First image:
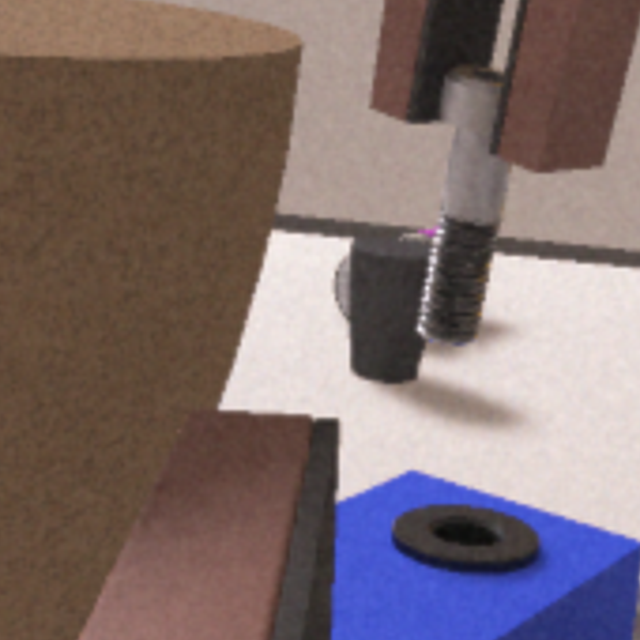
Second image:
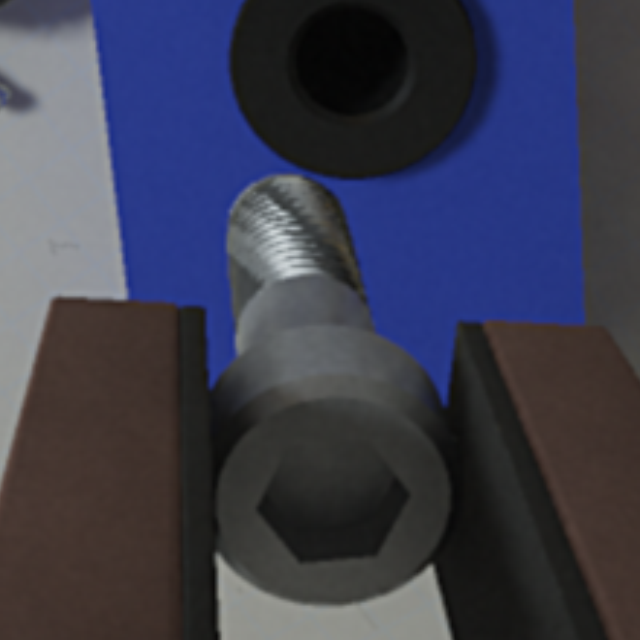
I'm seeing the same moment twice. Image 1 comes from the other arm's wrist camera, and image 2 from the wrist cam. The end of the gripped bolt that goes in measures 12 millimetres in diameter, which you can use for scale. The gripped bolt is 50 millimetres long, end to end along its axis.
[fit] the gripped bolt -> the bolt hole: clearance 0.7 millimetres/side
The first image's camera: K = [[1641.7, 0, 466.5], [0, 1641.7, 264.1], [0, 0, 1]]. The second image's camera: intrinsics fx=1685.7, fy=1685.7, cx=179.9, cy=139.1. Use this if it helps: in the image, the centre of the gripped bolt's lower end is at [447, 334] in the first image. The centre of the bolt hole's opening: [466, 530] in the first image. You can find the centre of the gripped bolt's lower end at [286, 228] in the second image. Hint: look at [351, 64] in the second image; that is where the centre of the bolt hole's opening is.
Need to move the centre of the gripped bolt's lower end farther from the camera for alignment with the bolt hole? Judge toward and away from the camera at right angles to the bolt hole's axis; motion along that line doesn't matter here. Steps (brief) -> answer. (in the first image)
The first image: leading end at [447, 334], bolt hole at [466, 530]
The second image: leading end at [286, 228], bolt hole at [351, 64]
Let g be the gap along the axis, d the offset away from the first image's camera, and s the offset to the right in the first image
s ≈ -7.9 mm
In the first image it looks 36.1 mm out along the axis: 0.93 g + 0.37 d = 36.1
In the second image it looks 16.2 mm out along the axis: 0.27 g - 0.77 d - 0.58 s = 16.2
Solving: g = 39.3 mm, d = -1.3 mm
Answer: yes
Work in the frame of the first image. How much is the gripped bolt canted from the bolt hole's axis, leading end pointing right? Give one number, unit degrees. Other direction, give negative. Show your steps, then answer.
Leading end at [447, 334]
50 mm back along its center line: [497, 79]
If it were straight, that would be at [474, 72]
The difference has a component of 23.0 px right
At about 5.49 px/mm, that's 23.0 / 5.49 = 4.2 mm
Its rear end leans asin(4.2 / 50) = 5° that way, so its leading end points left
Answer: -5
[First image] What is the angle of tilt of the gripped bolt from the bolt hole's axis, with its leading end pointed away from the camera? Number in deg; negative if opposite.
5
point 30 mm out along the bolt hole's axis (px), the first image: [483, 384]
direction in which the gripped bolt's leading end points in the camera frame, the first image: [-0.18, 0.94, 0.29]
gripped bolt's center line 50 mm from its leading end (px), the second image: [332, 499]
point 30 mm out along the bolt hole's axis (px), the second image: [347, 143]
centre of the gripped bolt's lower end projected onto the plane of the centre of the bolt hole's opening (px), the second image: [303, 109]
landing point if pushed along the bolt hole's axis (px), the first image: [426, 529]
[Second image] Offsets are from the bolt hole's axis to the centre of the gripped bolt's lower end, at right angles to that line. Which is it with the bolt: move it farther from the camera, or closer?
Move it closer to the camera, 6.1 mm.
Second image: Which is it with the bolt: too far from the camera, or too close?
Too far from the camera, 6.1 mm.
